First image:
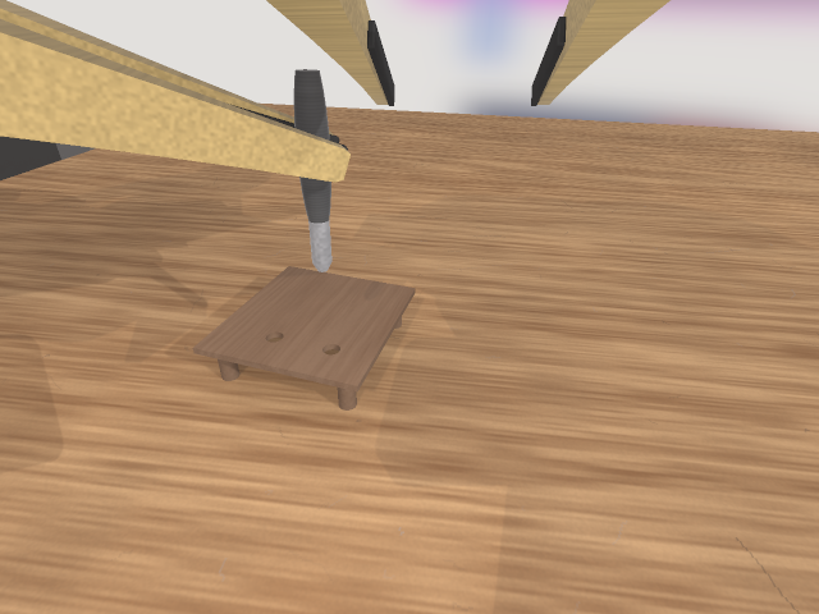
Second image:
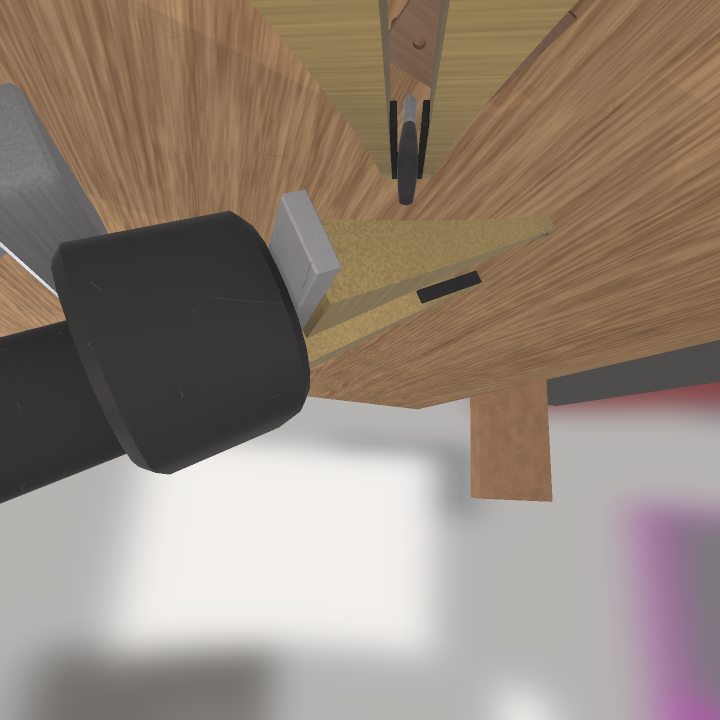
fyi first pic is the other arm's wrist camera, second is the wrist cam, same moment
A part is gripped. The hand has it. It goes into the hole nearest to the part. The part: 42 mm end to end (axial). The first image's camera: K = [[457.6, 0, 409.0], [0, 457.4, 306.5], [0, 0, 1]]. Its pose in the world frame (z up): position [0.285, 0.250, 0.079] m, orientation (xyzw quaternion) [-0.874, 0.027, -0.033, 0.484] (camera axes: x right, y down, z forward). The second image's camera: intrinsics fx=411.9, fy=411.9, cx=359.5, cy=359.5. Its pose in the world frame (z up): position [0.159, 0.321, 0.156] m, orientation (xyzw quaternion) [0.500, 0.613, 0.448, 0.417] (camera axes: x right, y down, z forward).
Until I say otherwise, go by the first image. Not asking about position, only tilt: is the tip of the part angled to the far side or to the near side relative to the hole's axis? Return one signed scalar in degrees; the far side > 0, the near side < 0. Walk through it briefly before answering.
Tip at [322, 269]
30 mm back along its center line: [312, 138]
If it were straight, that would be at [312, 138]
The difference has a component of 0.0 px to the near side
At about 1.08 px/mm, that's 0.0 / 1.08 = 0.0 mm
Its back end leans asin(0.0 / 30) = 0° that way
So: 0

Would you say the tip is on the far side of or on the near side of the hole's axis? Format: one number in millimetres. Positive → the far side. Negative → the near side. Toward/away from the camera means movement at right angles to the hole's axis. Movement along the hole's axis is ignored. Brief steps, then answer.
The first image: tip at [322, 269], hole at [331, 349]
The second image: tip at [410, 97], hole at [419, 43]
Let g be the gap along the axis, d the offset away from the first image's camera, and s the offset to the right in the first image
s ≈ -0.7 mm
In the first image it looks 19.0 mm out along the axis: 0.8 g + 0.6 d = 19.0
In the second image it looks -2.6 mm across the axis (right is positive): 0.99 d - 0.15 s = -2.6
Solving: g = 25.8 mm, d = -2.7 mm
So: -2.7
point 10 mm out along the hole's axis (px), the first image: [329, 318]
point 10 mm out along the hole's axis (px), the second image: [418, 64]
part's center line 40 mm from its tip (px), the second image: [406, 194]
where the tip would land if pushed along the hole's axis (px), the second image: [412, 40]
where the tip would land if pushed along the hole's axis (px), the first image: [329, 355]

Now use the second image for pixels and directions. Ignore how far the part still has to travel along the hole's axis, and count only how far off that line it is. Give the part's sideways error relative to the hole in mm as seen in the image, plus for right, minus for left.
-2.7 mm
